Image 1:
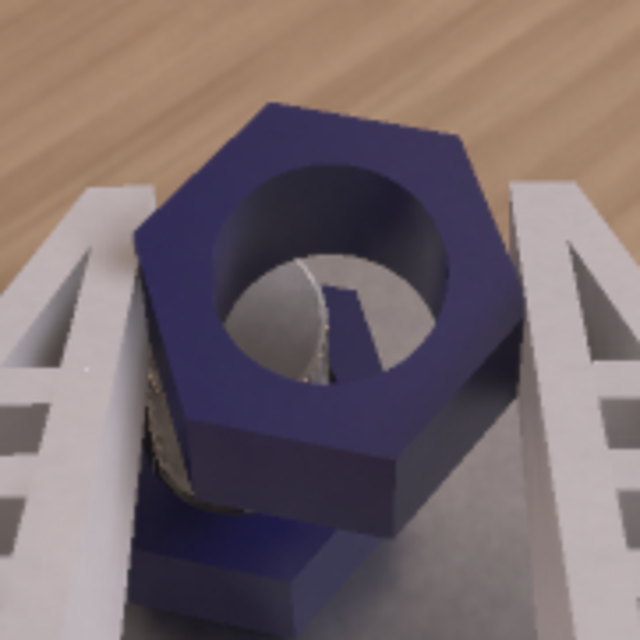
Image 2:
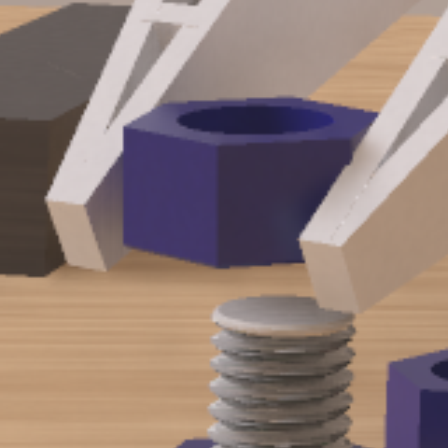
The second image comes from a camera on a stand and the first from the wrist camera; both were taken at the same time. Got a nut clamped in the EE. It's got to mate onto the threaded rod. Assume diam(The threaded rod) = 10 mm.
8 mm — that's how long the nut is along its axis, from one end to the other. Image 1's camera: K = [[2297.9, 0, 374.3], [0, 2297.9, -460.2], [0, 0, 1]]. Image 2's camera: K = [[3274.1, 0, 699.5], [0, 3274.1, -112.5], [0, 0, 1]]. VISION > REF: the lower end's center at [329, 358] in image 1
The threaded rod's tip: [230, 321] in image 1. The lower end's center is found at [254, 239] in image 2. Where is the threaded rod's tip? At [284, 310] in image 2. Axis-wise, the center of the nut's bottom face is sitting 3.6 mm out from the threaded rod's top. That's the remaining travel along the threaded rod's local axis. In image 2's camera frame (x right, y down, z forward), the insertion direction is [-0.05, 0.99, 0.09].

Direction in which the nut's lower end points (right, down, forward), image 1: [-0.01, 0.72, 0.70]

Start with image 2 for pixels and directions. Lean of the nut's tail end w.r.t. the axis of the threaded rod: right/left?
Left
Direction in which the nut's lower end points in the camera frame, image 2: [-0.02, 0.99, 0.12]
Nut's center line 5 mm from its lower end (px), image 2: [255, 169]

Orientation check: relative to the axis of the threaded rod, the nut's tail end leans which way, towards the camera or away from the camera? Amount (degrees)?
Towards, 1°
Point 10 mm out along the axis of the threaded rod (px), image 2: [290, 165]
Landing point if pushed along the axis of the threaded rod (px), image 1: [331, 390]
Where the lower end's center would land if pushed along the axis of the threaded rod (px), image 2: [252, 290]
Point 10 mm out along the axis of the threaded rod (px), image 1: [220, 225]

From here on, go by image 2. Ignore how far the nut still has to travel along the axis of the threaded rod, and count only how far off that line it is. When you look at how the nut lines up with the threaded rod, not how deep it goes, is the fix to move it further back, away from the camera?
No

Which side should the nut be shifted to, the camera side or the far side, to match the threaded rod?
The camera side, 6 mm.

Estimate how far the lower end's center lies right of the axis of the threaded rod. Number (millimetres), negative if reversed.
-2

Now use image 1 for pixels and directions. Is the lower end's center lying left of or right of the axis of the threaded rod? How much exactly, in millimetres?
Right, 5 mm
